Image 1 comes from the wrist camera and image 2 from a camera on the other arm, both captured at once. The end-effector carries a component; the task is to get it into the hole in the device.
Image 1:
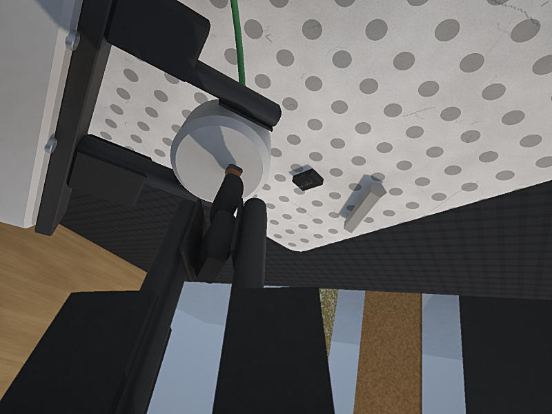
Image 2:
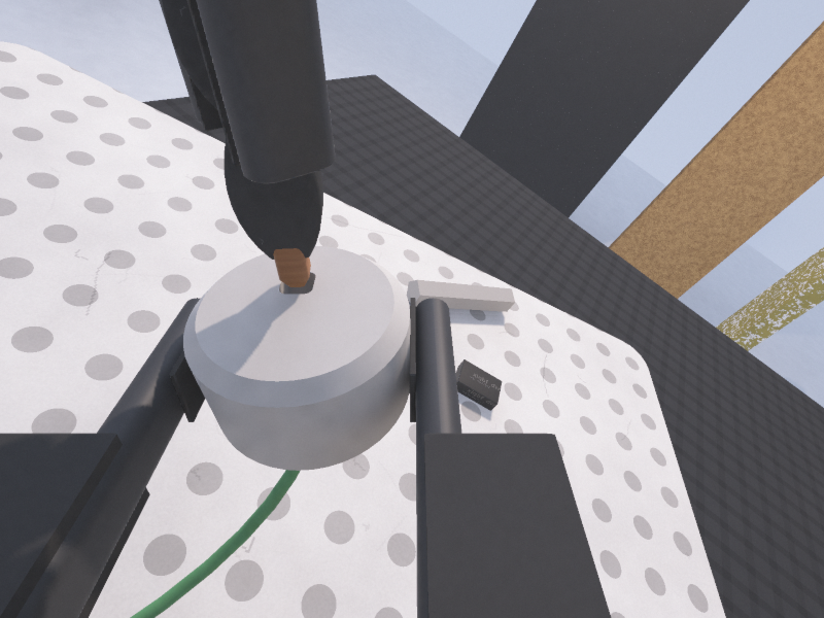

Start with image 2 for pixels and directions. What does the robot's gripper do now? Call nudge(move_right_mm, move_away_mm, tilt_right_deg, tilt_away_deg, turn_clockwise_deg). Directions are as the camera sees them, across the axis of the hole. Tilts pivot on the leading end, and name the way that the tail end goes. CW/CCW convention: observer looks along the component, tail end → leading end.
nudge(0.0, 0.1, 0, 0, 4)
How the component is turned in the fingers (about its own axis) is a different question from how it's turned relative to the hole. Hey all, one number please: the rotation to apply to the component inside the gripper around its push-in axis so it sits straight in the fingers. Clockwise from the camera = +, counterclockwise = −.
-30°
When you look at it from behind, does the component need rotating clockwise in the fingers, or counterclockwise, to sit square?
counterclockwise
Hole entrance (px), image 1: [233, 171]
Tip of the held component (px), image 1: [233, 172]
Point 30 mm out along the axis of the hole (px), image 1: [220, 228]
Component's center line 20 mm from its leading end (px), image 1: [225, 206]
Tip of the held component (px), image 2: [297, 282]
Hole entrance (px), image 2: [297, 282]
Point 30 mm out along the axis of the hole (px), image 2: [254, 87]
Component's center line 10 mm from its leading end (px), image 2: [286, 229]
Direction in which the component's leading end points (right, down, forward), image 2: [0.00, 0.73, 0.69]
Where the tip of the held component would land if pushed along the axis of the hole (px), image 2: [297, 282]
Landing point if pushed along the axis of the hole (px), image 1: [233, 172]
